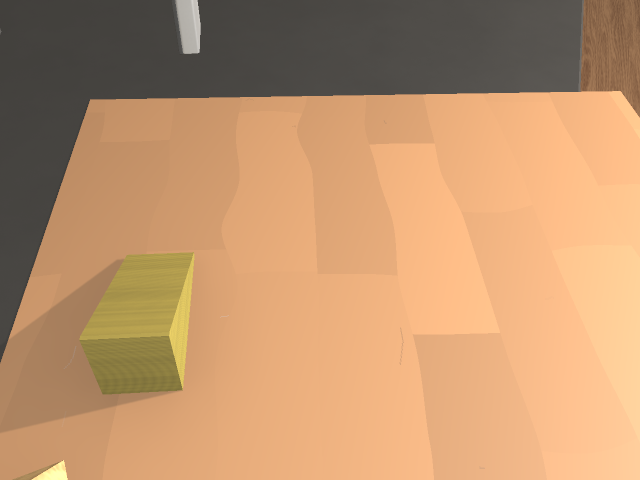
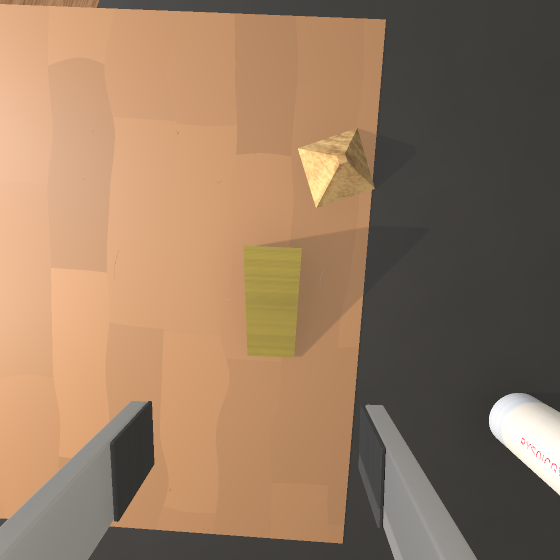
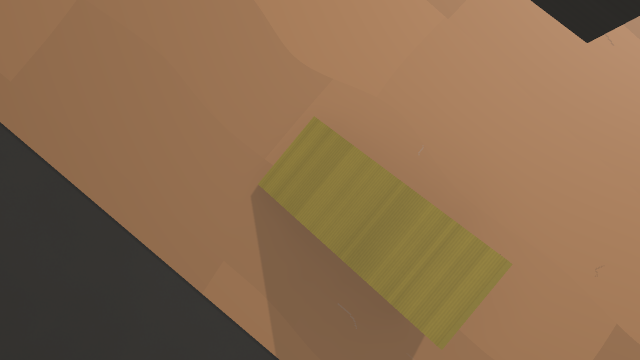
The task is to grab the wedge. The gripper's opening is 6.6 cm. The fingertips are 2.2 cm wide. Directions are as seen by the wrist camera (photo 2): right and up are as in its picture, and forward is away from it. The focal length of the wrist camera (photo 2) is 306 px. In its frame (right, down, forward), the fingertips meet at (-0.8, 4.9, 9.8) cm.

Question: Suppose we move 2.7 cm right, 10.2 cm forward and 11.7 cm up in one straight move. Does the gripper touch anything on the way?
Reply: No.

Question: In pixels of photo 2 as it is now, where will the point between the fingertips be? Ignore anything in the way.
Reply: (309, 177)

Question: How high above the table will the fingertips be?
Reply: 2.7 cm
